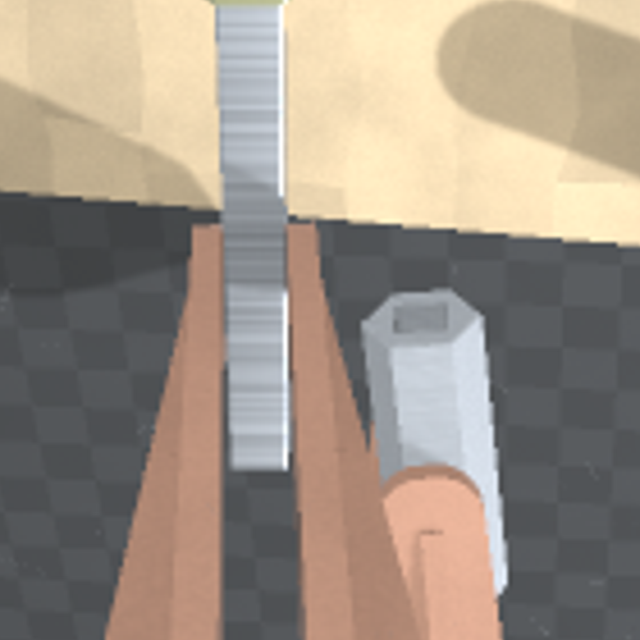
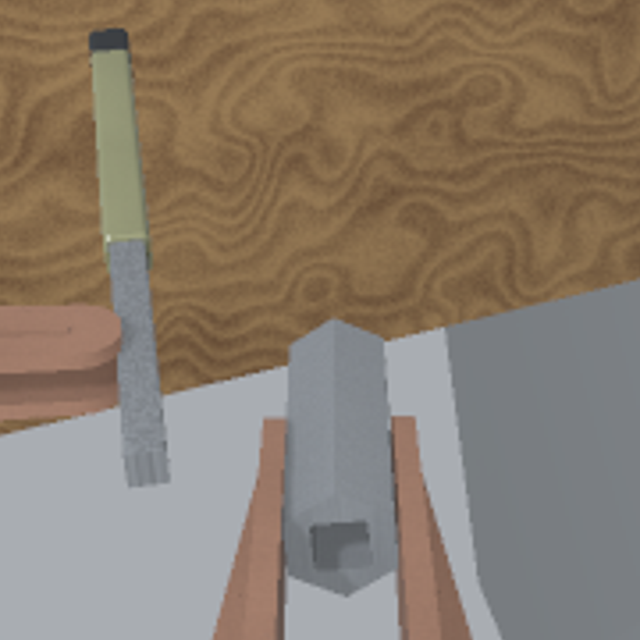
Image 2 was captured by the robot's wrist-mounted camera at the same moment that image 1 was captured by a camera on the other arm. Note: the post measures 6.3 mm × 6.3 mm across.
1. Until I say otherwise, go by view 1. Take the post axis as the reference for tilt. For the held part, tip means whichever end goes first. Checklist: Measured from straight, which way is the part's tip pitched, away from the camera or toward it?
The tip is pitched 8.6° away from the camera.
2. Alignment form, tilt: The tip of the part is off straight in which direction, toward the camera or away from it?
The tip is off straight by 8.6° away from the camera.
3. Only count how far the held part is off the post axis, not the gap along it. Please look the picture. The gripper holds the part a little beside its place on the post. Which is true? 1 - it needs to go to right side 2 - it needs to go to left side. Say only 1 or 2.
2
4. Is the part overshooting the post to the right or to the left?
right
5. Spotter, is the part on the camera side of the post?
No
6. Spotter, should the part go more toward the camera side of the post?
Yes
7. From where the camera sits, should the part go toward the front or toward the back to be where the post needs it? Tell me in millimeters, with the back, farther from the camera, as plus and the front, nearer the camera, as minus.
-28.9 mm
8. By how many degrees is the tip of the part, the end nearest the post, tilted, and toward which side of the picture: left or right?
6.8° to the left
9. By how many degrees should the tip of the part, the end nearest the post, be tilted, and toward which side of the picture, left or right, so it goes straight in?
6.8° to the right
